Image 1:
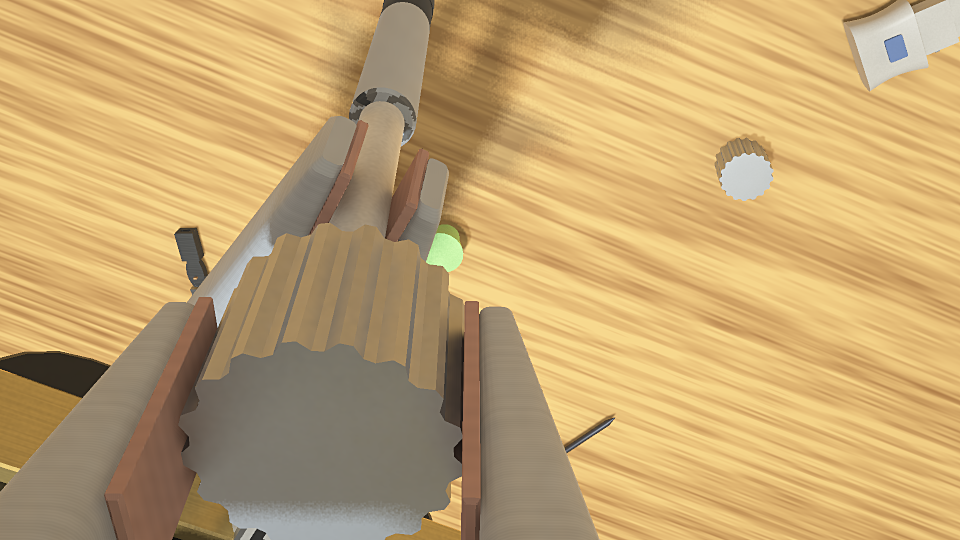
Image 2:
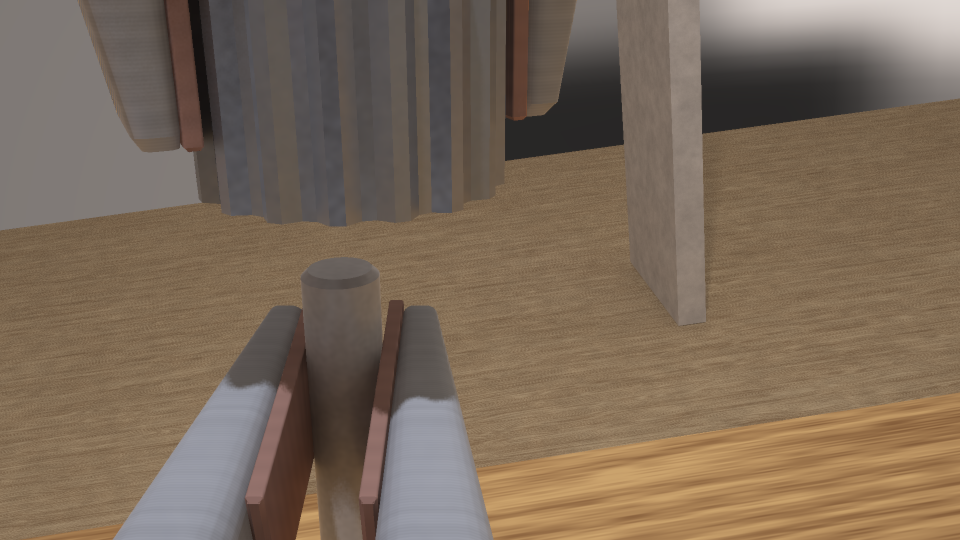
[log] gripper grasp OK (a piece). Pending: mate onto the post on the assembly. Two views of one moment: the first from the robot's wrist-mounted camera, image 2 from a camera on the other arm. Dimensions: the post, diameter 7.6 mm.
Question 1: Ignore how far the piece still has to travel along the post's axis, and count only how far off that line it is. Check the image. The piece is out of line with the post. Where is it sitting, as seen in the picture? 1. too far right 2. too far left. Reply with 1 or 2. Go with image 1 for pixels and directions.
1

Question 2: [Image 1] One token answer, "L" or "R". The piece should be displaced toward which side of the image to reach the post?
L

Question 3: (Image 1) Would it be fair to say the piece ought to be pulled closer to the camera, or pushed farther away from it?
pulled

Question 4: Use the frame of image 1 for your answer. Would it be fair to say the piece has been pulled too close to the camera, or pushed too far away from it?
pushed
